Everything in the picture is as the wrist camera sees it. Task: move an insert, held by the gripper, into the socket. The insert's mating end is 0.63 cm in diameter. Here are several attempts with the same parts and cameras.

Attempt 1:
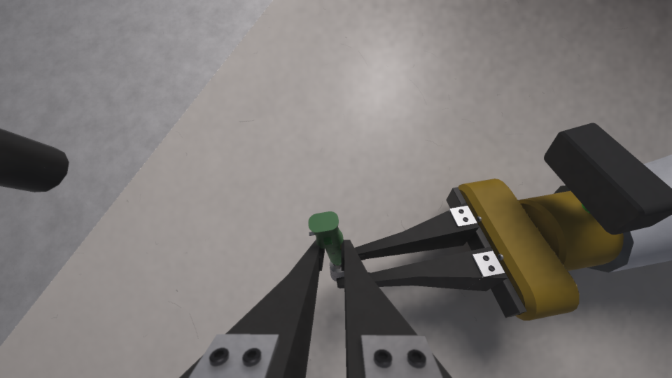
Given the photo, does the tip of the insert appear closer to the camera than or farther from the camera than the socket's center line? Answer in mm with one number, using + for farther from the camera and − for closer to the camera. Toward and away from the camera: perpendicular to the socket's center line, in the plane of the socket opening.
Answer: 0.2
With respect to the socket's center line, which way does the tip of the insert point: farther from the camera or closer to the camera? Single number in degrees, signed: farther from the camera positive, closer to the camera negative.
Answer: 0
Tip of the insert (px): [338, 261]
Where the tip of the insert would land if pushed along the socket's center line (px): [338, 263]
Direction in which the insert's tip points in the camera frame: [0.13, 0.58, 0.80]

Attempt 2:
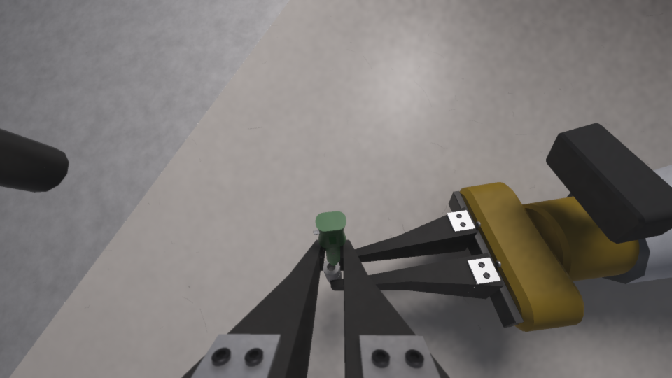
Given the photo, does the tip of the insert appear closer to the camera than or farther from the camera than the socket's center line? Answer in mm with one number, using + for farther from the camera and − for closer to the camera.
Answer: -1.2
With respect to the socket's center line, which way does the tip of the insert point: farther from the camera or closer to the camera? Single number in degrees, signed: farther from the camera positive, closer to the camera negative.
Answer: 2
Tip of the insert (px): [333, 262]
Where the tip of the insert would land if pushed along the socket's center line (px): [335, 266]
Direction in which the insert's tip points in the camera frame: [0.02, 0.59, 0.81]

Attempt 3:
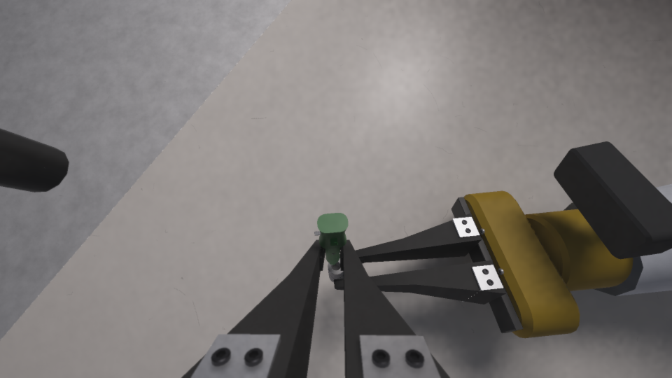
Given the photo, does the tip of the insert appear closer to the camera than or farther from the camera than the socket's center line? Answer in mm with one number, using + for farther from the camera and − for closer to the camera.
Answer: 1.0
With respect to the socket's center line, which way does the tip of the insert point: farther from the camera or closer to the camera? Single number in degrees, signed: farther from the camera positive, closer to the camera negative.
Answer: 1
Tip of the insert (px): [332, 261]
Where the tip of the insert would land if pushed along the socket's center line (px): [333, 264]
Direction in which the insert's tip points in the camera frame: [-0.01, 0.57, 0.82]

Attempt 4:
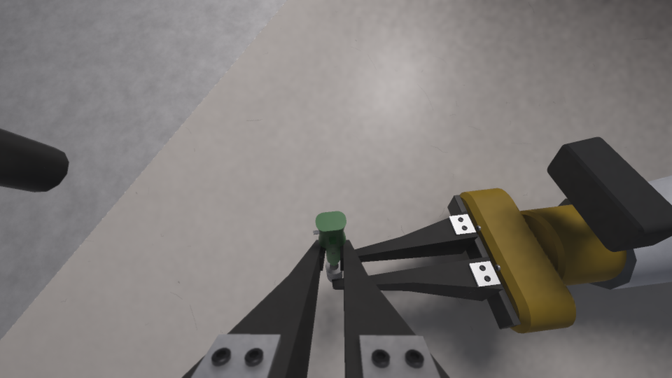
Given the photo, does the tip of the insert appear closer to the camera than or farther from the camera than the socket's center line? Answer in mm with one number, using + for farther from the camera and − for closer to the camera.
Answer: 0.0
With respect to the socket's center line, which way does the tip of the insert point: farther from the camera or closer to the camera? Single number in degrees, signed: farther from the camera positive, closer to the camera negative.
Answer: 0
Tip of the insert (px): [333, 262]
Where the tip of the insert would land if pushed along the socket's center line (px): [334, 265]
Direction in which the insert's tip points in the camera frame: [0.02, 0.59, 0.81]
